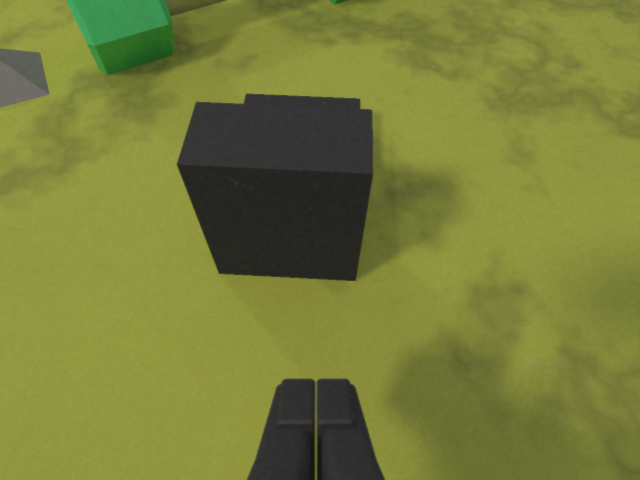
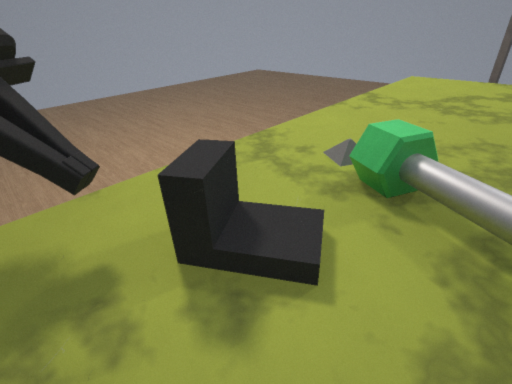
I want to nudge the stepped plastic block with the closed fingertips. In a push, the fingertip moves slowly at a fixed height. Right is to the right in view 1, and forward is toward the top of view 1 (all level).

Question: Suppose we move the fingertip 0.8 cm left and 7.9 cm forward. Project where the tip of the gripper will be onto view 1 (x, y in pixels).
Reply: [291, 157]

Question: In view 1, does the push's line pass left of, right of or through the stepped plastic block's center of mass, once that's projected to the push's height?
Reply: Through it

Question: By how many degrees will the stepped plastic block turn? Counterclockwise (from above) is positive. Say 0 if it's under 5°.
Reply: 0
